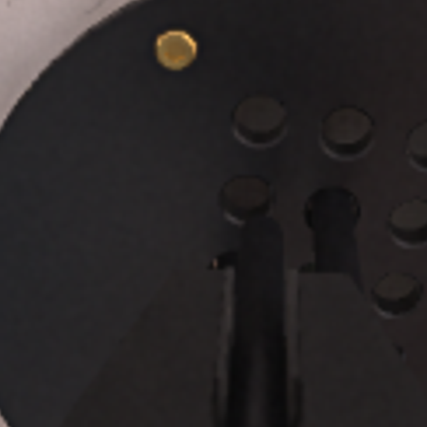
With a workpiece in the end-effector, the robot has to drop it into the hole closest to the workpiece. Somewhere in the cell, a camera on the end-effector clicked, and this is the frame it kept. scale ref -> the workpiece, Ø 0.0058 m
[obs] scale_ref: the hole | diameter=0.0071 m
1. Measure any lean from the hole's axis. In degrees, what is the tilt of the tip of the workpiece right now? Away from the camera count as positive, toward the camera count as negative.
+5°
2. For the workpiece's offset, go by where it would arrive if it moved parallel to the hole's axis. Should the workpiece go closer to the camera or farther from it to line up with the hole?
Closer
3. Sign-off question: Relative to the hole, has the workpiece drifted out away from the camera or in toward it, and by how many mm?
Out away from the camera, 1.0 mm
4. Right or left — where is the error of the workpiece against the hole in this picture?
Right
